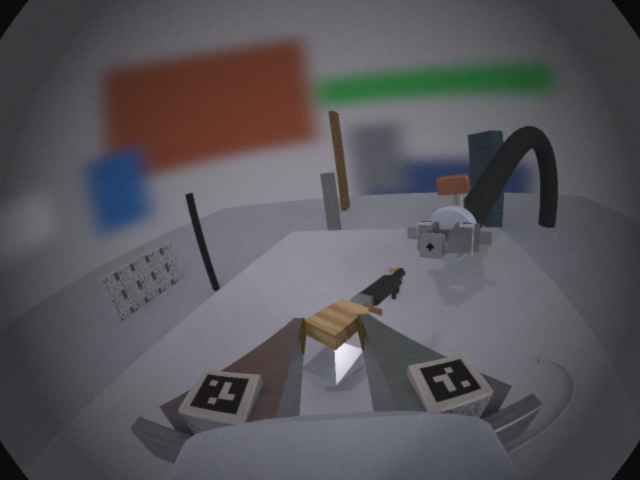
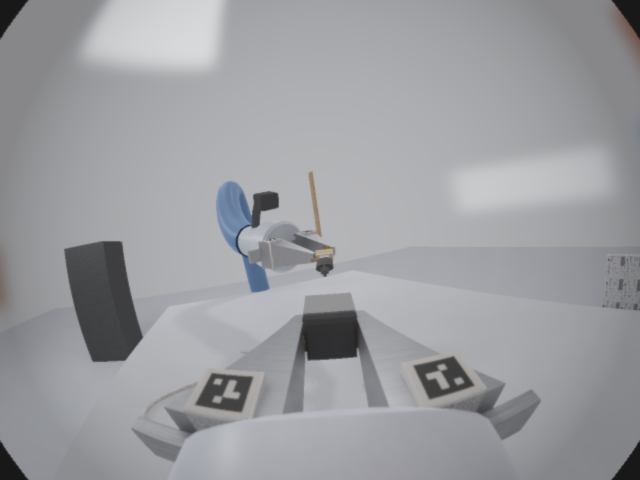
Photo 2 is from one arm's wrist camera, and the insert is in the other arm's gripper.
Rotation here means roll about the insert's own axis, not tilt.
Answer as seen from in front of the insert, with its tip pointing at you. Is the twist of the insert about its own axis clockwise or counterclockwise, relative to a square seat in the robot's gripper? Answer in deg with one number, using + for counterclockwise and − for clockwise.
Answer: -2
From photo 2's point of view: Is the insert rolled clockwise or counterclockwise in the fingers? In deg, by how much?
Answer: 2° clockwise
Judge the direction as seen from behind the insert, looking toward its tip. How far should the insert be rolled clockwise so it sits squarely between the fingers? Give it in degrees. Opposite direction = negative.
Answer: 2
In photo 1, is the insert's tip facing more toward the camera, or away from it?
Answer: away
